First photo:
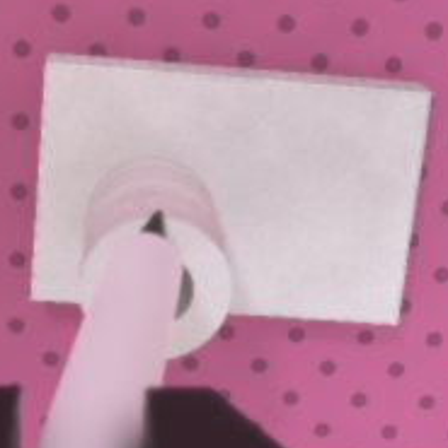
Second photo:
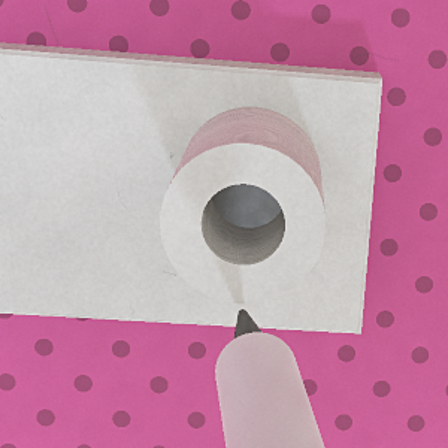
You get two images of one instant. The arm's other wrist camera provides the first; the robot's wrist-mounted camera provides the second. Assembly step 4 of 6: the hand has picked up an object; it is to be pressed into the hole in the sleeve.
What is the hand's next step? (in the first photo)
Swing the object's tail end 6 degrees right, pivoting on its leading end. Move the object 13 mm to the far side. Then slide it straight in.

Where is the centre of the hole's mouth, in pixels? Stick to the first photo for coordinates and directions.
[155, 290]

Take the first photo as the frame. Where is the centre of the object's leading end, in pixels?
[158, 214]

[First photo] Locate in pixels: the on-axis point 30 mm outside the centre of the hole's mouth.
[161, 376]

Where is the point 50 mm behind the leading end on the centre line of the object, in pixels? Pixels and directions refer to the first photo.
[120, 353]

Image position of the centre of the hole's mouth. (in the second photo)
[243, 224]

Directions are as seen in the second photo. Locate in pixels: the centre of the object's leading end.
[242, 313]

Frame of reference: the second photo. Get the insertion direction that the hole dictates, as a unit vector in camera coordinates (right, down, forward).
[-0.09, -0.26, 0.96]

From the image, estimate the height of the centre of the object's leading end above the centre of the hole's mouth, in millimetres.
1 mm

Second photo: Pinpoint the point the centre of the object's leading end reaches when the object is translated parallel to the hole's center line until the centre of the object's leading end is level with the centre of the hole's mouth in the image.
[243, 311]

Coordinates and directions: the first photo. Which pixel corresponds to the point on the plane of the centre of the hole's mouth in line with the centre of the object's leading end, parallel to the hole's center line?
[158, 211]
